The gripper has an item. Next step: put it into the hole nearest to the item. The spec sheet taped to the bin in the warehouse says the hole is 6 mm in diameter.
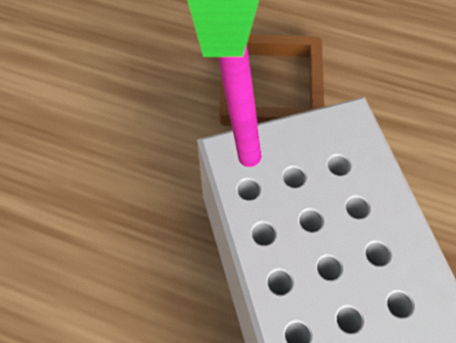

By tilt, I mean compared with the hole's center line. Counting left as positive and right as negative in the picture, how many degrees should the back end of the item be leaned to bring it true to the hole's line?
-5°
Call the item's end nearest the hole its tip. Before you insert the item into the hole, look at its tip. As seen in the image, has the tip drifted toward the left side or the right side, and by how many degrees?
The right side, 5 degrees
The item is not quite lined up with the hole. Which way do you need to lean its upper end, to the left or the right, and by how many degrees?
To the right, 5°
